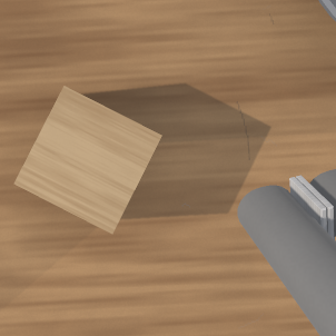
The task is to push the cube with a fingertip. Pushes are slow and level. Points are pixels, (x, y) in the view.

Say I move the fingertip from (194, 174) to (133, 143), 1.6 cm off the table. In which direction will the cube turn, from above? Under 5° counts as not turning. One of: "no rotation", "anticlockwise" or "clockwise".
anticlockwise
